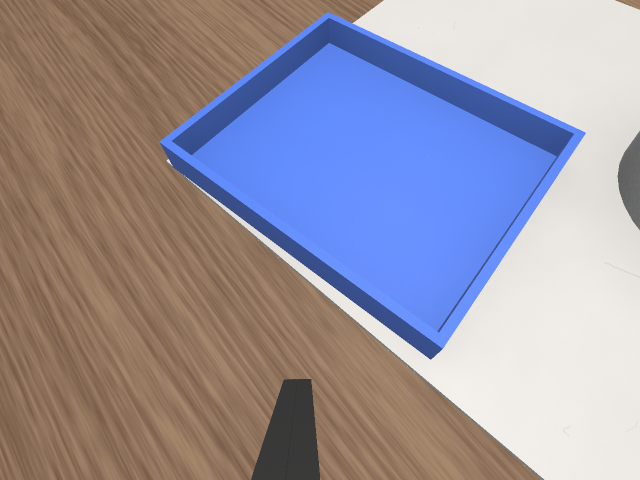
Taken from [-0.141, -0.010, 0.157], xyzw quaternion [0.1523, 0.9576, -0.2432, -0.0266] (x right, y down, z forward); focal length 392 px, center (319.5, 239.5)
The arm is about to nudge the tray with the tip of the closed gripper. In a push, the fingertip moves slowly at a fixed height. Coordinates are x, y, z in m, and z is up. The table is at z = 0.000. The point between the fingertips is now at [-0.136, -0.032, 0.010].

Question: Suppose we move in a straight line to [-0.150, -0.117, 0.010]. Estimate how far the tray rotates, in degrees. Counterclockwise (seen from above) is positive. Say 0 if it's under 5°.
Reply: -14
